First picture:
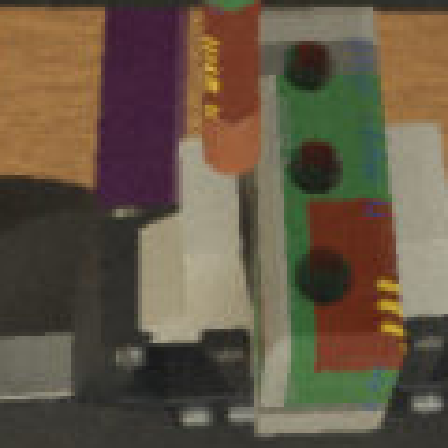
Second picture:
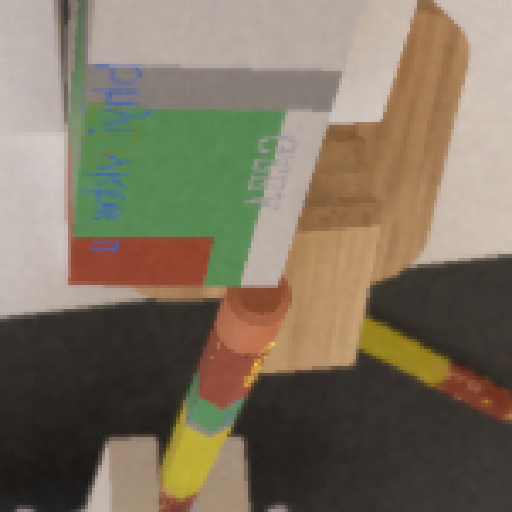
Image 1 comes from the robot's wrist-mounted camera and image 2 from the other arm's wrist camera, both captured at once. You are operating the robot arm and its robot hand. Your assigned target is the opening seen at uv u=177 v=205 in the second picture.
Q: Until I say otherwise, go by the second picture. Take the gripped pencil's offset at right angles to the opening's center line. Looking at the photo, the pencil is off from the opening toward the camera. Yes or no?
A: No
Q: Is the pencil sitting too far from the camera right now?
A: Yes
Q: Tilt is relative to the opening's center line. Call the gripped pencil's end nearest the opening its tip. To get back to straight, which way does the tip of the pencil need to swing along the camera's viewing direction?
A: Away from the camera
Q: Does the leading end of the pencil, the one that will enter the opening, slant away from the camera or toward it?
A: toward
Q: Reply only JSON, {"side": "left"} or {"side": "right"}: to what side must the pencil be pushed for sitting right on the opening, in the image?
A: {"side": "left"}
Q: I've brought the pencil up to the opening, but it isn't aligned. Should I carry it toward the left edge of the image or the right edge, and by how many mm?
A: The left edge, 10.0 mm
